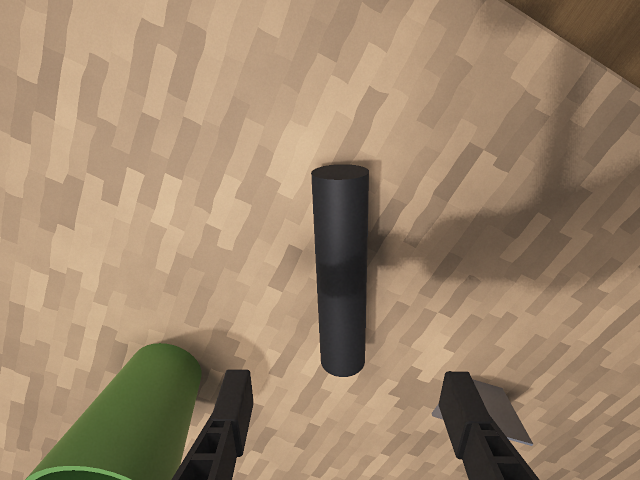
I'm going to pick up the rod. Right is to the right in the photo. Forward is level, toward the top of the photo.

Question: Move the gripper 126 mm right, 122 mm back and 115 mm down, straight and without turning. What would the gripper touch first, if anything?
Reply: The table
